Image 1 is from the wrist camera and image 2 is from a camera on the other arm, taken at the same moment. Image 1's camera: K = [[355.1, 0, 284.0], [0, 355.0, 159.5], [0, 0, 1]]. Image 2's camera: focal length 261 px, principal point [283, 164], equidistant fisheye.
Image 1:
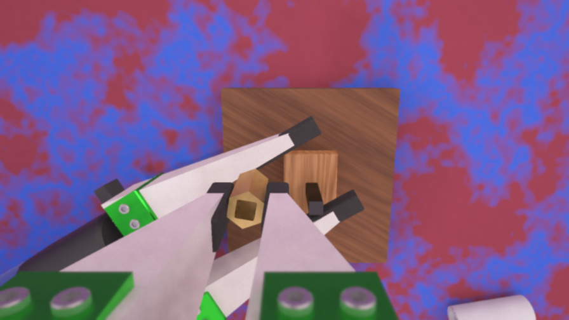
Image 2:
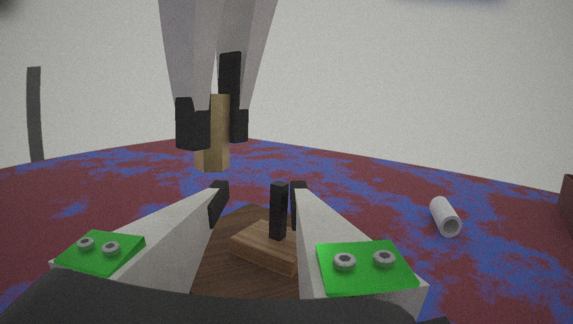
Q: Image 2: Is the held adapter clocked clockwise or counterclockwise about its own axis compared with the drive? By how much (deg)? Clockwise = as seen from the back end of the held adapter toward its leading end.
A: 10.3 degrees clockwise
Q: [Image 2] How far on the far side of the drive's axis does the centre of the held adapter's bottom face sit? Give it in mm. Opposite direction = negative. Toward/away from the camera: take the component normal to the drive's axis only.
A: -12
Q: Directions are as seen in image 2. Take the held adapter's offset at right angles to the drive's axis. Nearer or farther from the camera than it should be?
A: nearer
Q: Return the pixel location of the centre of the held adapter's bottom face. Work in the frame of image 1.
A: [252, 183]
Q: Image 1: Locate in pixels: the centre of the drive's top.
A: [316, 208]
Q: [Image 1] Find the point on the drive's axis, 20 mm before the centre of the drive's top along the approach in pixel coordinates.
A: [320, 227]
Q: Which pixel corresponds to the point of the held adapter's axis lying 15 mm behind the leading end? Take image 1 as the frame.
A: [249, 196]
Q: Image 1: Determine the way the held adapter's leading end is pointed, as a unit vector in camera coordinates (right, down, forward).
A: [0.00, -0.25, 0.97]
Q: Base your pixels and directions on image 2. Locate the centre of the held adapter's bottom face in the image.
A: [212, 168]
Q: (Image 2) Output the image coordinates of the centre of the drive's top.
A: [279, 183]
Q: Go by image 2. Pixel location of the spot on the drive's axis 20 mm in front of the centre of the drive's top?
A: [281, 138]
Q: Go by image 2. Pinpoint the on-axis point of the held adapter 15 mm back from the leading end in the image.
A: [211, 129]
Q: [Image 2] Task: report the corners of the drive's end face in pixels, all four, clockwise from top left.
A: [269, 183], [277, 180], [289, 183], [282, 186]
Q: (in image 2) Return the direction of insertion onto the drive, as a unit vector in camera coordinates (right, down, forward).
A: [-0.05, 0.97, 0.24]
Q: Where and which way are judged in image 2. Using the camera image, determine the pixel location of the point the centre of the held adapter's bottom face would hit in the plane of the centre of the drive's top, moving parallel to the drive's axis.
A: [212, 192]
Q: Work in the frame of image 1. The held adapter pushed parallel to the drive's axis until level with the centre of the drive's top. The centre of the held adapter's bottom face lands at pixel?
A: [254, 176]
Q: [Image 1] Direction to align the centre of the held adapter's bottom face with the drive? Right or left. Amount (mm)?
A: 27 mm right
